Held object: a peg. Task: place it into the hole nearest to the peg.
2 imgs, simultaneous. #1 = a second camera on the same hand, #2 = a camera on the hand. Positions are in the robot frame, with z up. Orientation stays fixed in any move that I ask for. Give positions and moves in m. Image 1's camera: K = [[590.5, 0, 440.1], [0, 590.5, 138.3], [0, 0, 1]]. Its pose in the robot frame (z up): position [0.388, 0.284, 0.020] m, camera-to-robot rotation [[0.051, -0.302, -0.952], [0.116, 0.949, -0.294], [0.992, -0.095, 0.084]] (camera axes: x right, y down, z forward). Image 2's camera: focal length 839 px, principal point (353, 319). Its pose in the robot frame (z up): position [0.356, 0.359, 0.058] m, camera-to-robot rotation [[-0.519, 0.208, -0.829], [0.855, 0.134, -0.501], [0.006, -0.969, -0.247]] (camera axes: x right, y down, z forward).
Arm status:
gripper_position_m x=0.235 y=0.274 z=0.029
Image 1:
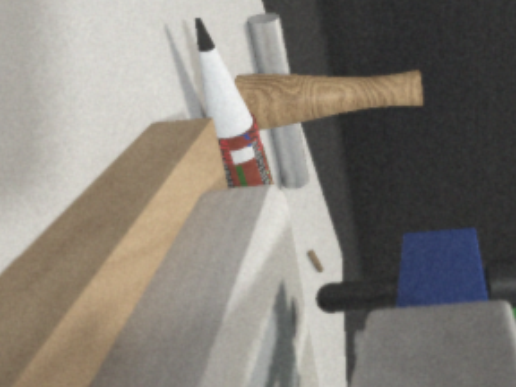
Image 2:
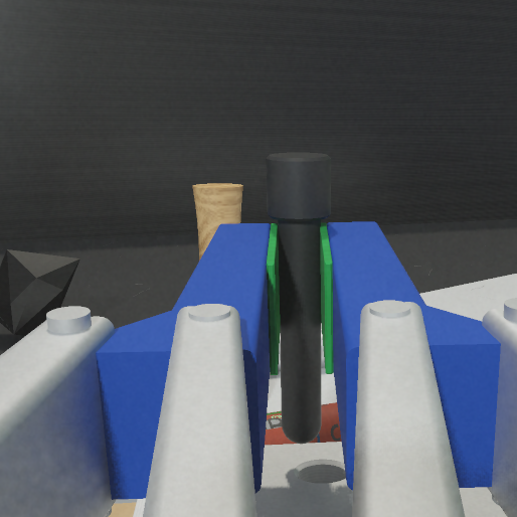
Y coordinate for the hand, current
0.274

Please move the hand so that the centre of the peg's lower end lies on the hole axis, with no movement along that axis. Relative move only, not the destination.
x=-0.001 y=0.004 z=0.000

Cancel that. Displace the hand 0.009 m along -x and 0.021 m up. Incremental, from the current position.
x=-0.009 y=0.000 z=0.021
